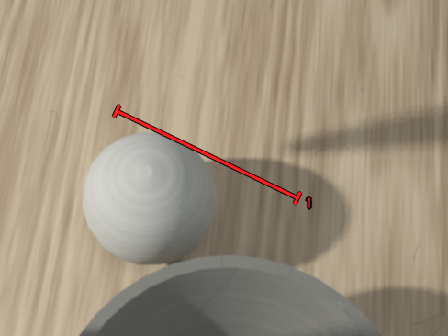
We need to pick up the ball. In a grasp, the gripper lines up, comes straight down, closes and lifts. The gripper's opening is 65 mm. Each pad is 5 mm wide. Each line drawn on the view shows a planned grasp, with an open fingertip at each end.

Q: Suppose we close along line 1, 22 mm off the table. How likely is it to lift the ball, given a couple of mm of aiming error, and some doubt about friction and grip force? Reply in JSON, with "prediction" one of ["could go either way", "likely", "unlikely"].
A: {"prediction": "unlikely"}
